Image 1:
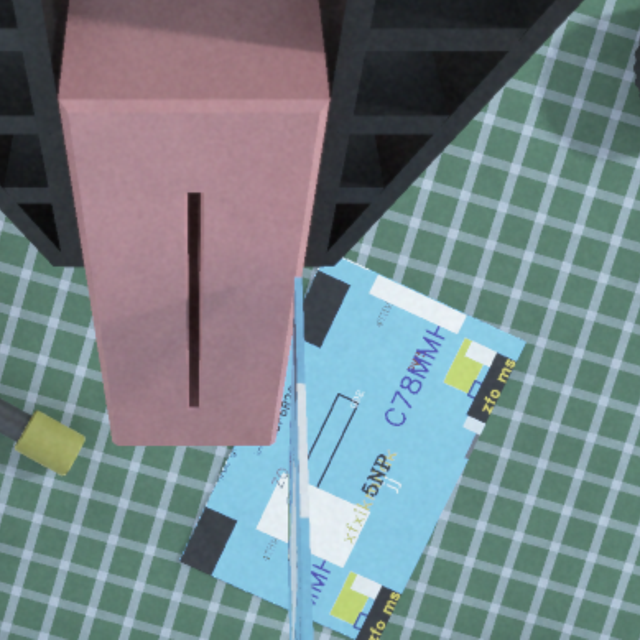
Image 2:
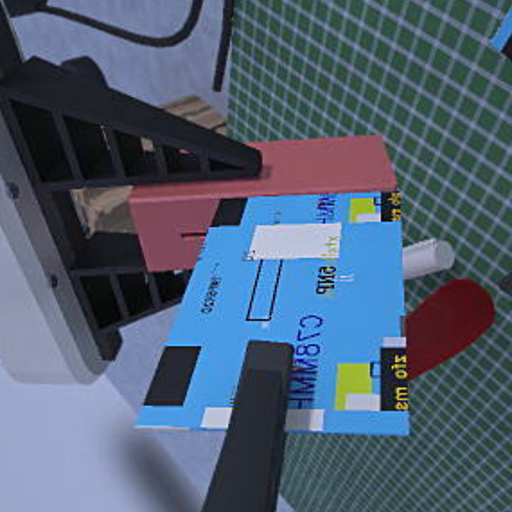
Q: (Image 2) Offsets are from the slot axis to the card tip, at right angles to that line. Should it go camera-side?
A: No.
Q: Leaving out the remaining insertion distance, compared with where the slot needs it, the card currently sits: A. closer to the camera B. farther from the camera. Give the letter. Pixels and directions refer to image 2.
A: A
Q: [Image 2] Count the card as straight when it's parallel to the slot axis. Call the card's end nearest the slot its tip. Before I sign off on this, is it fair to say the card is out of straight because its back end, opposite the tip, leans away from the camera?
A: Yes
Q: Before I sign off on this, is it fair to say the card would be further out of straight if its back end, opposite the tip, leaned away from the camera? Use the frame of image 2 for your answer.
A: Yes
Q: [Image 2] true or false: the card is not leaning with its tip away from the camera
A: true
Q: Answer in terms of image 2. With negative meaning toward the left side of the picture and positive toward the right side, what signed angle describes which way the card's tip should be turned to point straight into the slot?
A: -8°
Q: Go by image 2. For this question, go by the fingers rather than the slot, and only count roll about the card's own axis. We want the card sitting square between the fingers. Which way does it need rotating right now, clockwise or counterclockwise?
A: It needs rotating clockwise, by 8°.
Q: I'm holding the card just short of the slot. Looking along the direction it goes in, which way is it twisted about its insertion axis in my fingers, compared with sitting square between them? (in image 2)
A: Counterclockwise
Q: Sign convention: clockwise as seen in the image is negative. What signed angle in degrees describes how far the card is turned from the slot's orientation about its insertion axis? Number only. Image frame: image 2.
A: 3
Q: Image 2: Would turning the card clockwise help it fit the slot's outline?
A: Yes.
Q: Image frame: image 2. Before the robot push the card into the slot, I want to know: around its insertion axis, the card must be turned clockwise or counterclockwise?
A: Clockwise
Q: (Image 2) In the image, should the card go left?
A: Yes
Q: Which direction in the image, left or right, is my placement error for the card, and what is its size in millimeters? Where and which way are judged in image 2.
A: Right, 14 mm
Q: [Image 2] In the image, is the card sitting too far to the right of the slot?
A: Yes
